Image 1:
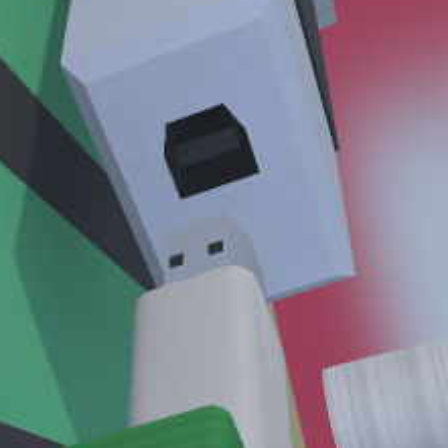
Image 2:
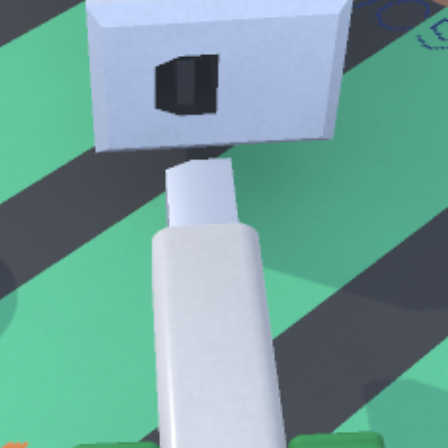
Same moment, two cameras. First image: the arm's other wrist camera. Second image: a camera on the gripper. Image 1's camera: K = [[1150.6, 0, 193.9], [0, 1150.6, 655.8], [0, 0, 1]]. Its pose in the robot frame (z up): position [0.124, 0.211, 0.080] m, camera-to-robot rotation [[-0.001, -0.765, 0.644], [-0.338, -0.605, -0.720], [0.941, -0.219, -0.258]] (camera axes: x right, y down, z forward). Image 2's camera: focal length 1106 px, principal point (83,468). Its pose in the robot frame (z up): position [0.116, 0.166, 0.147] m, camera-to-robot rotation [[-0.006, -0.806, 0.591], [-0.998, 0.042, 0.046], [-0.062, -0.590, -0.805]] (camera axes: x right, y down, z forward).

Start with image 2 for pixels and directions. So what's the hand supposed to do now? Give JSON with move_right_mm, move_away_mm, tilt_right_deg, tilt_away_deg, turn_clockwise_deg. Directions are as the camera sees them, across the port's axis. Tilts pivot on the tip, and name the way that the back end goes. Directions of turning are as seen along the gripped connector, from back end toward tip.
{"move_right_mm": -0.1, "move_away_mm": 0.0, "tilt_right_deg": 0, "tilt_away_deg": 0, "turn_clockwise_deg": 0}
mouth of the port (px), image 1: (207,150)
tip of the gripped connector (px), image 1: (209,255)
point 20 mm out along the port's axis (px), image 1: (209,259)
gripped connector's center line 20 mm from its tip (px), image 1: (211,391)
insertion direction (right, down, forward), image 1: [0.00, -0.77, 0.64]
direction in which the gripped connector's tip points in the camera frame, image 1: [0.00, -0.76, 0.65]
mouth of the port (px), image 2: (186,86)
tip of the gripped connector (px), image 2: (197,186)
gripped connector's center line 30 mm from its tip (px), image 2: (215,383)
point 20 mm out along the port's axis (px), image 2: (196,190)
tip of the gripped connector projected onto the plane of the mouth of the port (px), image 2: (187,86)
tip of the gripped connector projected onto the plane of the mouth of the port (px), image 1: (207,152)
